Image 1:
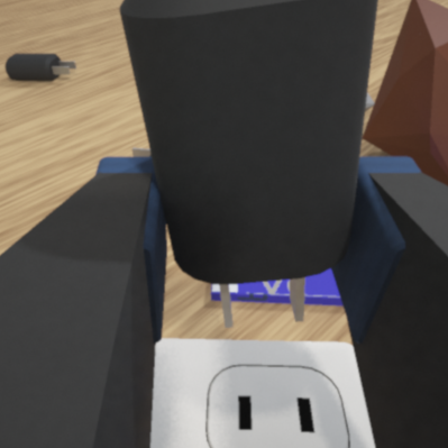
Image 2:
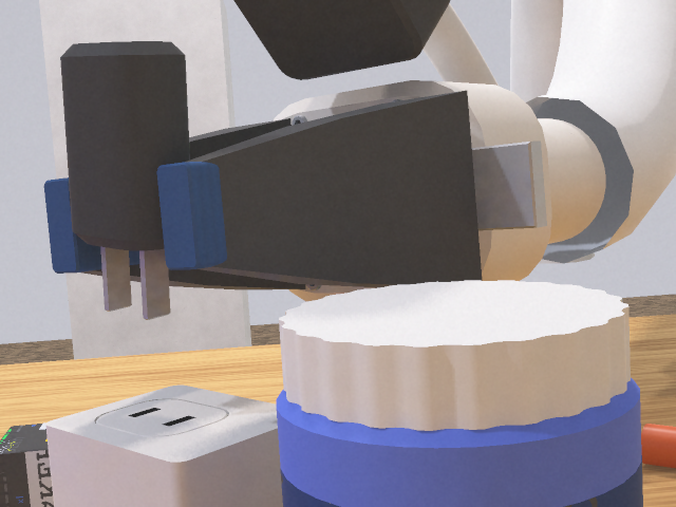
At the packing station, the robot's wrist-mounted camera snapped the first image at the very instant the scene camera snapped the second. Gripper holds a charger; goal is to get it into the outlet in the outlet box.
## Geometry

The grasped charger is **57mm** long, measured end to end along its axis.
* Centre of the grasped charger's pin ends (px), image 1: (262, 312)
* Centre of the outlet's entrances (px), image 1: (275, 413)
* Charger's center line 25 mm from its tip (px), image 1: (256, 204)
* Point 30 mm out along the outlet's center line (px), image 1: (285, 324)
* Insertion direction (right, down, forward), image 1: [0.06, 0.77, 0.64]
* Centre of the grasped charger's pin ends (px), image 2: (137, 313)
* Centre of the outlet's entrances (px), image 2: (161, 416)
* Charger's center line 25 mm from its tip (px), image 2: (130, 197)
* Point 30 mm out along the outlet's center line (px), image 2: (150, 285)
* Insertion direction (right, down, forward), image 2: [0.06, 0.99, 0.12]
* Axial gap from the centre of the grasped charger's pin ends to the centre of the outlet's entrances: 25.2 mm
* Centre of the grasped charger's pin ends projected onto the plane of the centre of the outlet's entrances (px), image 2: (147, 426)
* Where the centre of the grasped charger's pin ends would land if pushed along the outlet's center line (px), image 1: (257, 385)
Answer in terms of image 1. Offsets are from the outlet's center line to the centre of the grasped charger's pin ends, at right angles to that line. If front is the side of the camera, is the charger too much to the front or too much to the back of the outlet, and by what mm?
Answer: Too much to the back, 5.9 mm.
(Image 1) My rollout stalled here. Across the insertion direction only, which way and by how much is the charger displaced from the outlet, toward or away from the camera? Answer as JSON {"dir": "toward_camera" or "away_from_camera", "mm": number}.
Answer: {"dir": "away_from_camera", "mm": 5.9}
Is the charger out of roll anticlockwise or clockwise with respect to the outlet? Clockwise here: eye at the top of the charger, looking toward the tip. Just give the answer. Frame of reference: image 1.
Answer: Anticlockwise
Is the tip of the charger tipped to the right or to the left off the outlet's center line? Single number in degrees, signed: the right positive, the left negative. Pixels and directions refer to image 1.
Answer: 4
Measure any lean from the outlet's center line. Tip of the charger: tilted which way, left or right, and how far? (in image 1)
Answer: 4° to the right
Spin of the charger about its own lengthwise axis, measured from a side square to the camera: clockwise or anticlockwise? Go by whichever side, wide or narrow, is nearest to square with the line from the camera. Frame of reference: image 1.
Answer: Anticlockwise
